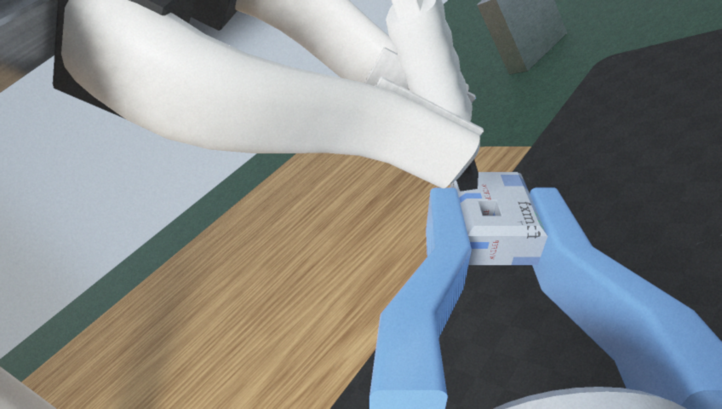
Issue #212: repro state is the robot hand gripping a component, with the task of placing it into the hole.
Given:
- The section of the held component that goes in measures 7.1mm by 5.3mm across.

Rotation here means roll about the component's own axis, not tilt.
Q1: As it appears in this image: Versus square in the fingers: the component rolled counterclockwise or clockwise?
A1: Clockwise
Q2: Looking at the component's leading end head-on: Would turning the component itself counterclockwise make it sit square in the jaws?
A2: No
